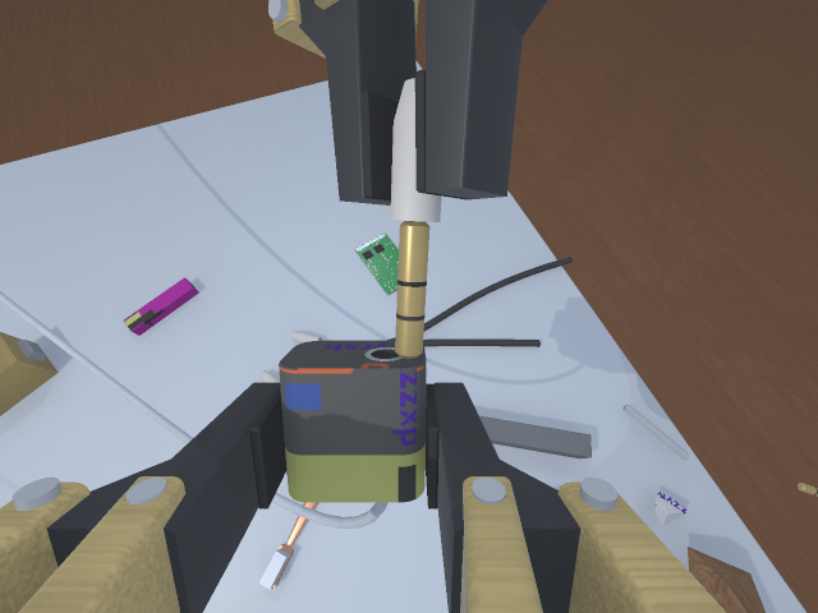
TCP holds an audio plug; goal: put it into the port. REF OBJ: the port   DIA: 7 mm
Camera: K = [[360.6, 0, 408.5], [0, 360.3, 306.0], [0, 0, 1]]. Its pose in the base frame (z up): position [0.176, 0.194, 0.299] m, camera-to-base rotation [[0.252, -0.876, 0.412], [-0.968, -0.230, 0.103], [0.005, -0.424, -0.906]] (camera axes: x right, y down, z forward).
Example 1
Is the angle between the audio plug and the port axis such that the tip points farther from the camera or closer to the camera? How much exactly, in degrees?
Farther, 2.3°
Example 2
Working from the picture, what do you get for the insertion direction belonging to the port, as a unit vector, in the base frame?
[-0.78, -0.20, -0.60]
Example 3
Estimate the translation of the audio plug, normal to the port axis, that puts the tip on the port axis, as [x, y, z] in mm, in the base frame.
[-0.5, 5.3, -1.2]
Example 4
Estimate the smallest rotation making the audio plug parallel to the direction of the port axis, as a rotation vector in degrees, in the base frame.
[-2, 2, 2]
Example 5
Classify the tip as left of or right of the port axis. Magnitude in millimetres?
Right, 5.2 mm
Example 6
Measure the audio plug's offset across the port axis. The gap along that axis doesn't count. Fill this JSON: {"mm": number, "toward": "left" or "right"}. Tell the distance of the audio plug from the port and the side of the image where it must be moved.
{"mm": 5.2, "toward": "left"}
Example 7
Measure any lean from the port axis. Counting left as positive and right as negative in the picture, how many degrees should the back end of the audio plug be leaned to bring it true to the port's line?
2.6°
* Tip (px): (408, 354)
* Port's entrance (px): (386, 354)
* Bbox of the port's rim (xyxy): [370, 349, 400, 359]
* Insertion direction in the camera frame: [0.00, 0.98, 0.20]
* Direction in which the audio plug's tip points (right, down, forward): [-0.05, 0.97, 0.24]
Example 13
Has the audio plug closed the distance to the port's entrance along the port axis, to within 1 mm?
Yes
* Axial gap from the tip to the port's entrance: 0.3 mm
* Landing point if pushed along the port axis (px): (408, 356)
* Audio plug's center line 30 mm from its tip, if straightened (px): (408, 220)
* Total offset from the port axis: 5.5 mm
